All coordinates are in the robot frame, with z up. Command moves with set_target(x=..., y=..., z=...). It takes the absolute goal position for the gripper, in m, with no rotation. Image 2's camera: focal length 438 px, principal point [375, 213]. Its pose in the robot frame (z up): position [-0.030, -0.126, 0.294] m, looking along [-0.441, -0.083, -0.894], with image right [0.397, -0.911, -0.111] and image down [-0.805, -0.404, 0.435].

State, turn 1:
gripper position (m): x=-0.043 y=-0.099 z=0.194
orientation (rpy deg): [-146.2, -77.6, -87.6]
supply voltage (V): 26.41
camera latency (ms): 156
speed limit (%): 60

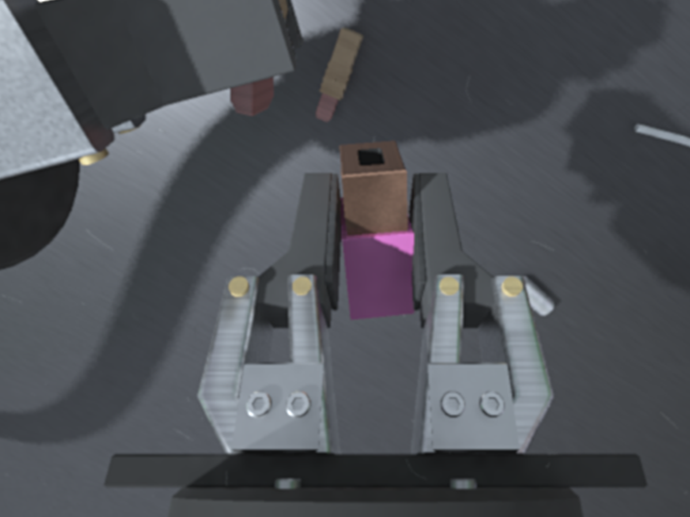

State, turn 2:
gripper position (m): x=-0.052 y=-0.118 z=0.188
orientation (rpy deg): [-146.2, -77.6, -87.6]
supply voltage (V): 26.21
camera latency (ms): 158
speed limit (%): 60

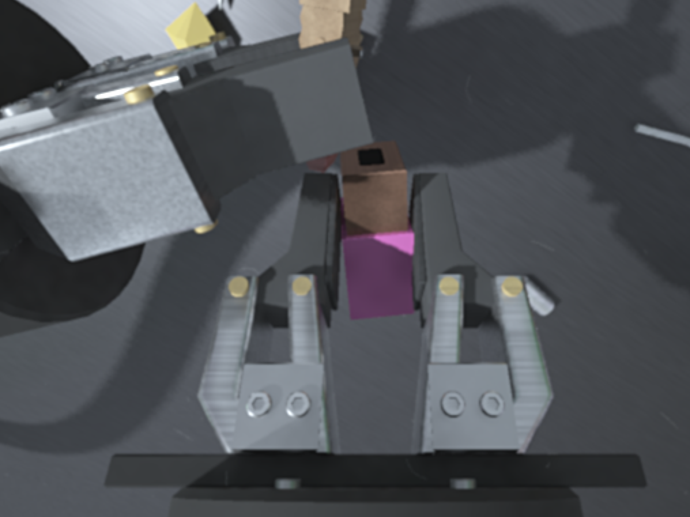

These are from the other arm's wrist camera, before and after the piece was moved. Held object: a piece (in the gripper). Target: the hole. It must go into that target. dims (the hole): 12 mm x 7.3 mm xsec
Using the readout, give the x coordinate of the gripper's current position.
-0.052 m
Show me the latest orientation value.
[-146.2, -77.6, -87.6]
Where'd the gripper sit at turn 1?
x=-0.043 y=-0.099 z=0.194
